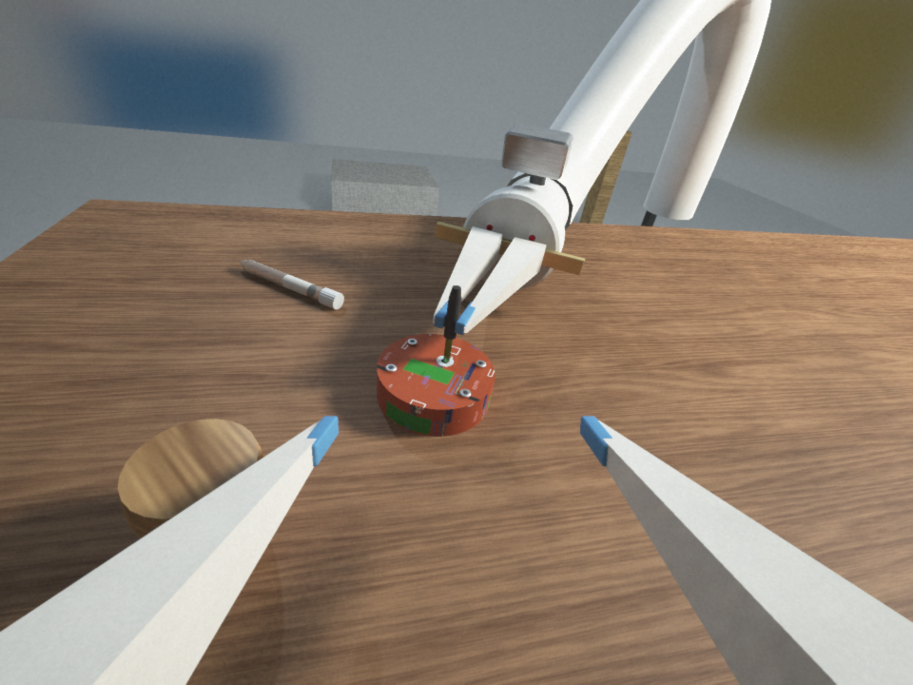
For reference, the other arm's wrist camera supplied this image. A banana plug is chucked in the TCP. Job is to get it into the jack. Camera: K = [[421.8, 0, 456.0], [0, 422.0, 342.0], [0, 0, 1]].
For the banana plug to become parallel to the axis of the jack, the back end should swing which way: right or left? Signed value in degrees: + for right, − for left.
0
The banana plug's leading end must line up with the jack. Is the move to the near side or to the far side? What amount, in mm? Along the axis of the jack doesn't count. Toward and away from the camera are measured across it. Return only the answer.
0.1 mm to the far side
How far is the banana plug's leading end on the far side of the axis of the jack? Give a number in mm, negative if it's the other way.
-0.1
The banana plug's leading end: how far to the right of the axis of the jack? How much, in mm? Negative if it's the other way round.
0.7
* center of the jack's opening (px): [445, 361]
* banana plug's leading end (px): [446, 361]
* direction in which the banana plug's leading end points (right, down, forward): [-0.12, 0.81, 0.58]
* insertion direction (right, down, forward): [-0.12, 0.81, 0.58]
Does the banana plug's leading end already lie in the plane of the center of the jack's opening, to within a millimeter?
yes
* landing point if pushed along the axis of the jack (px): [446, 361]
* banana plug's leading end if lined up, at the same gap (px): [445, 360]
